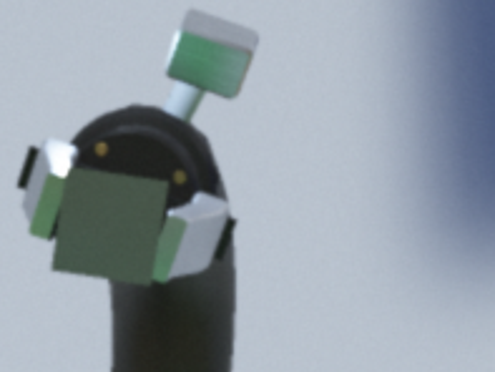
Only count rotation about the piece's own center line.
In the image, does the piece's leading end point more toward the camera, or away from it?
toward

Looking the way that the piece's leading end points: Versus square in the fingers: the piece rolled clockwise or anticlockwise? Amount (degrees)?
clockwise, 11 deg

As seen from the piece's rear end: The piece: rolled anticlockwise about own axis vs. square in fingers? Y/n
no
